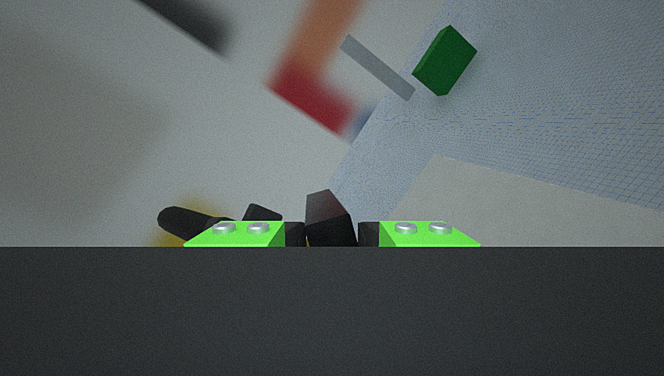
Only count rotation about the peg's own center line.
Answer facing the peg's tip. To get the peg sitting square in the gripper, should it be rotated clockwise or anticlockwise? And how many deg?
15° anticlockwise
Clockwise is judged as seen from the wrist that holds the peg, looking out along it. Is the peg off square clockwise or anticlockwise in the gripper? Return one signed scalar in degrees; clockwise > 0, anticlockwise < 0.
-15
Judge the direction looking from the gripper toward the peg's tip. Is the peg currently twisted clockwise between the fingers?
no
